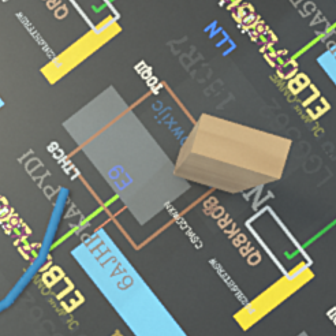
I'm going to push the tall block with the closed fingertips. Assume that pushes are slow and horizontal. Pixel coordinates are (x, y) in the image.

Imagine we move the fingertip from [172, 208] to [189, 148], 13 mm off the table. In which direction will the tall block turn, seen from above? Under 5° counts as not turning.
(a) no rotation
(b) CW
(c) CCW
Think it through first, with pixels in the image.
In the image, it goes mostly up.
The center of mass is at [220, 160]. Projected to the push's height, it's at [210, 168].
The push's line passes left of the center of mass.
Pushing up, left of the center of mass, turns it clockwise.
Answer: b
